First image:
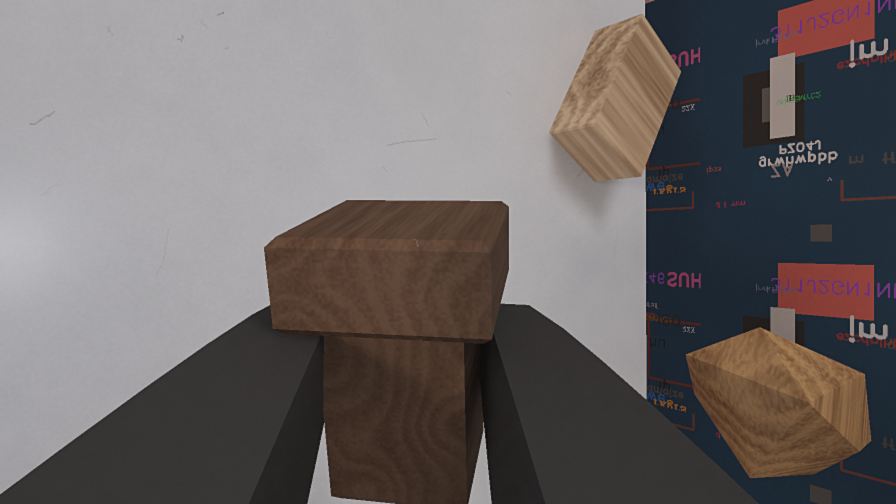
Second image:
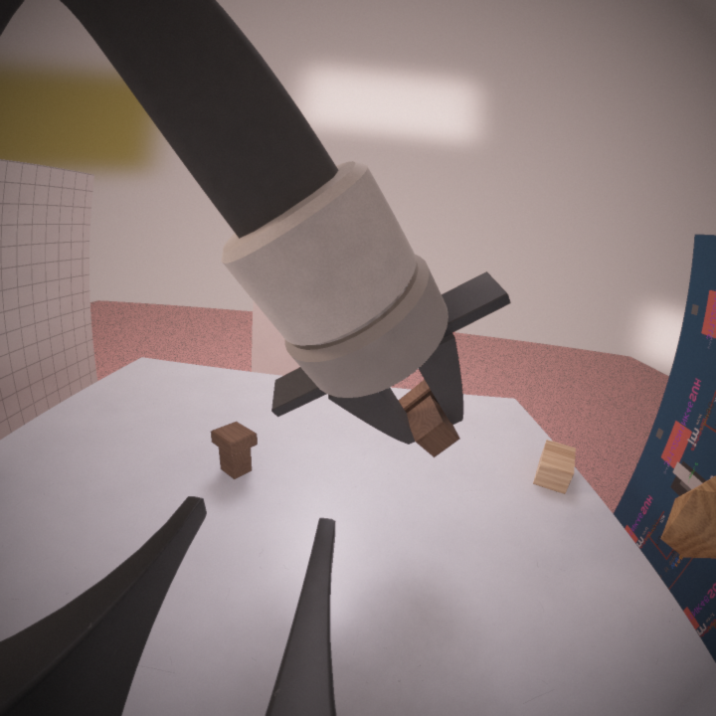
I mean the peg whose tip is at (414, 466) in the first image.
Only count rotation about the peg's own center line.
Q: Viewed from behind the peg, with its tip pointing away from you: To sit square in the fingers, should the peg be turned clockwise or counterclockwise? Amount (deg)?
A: Counterclockwise, 12°
